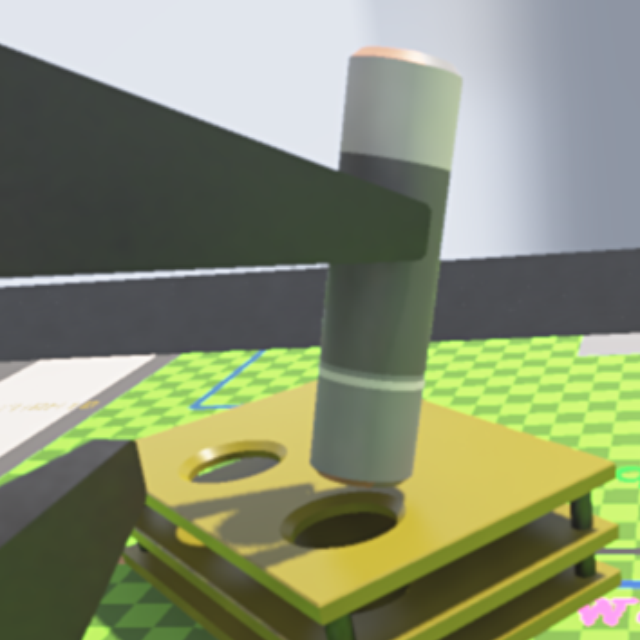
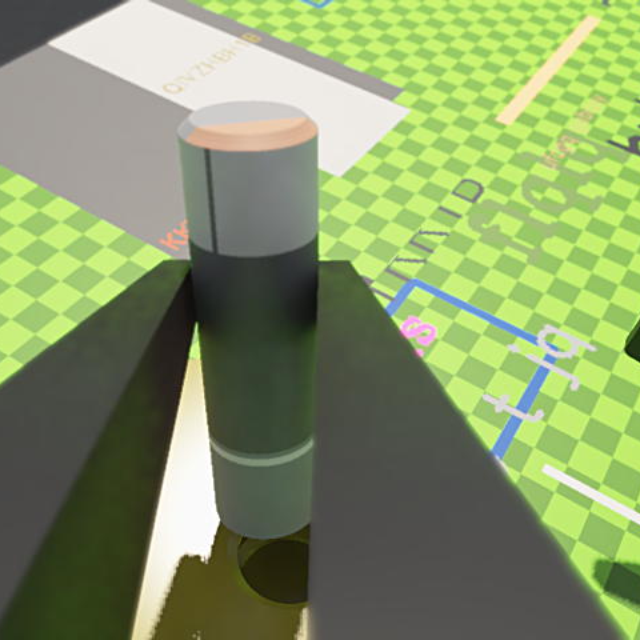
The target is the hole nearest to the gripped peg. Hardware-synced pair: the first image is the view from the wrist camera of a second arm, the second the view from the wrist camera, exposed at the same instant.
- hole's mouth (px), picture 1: (343, 518)
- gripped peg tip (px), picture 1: (360, 475)
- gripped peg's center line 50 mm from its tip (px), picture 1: (390, 212)
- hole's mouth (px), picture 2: (290, 547)
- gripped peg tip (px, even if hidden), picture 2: (268, 505)
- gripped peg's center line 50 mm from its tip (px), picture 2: (256, 277)
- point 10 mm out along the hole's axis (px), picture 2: (292, 523)
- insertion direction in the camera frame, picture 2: [-0.09, 0.67, 0.74]
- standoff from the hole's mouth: 5.7 mm
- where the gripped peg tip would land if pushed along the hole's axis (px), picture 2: (267, 519)
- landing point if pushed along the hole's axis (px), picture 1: (365, 501)
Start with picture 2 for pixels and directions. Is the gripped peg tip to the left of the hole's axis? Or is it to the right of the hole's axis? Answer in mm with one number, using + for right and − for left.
-4.9
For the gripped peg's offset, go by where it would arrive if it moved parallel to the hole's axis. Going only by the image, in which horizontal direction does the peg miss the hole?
Leftward
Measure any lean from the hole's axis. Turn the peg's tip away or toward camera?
away
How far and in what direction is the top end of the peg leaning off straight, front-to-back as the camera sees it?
17.1° away from the camera
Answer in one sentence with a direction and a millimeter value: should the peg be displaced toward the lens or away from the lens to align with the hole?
It should be displaced 5.6 mm toward the lens.
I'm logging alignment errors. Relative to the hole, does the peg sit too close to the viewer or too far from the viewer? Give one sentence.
It sits too far from the viewer.
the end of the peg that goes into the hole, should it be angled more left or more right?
left
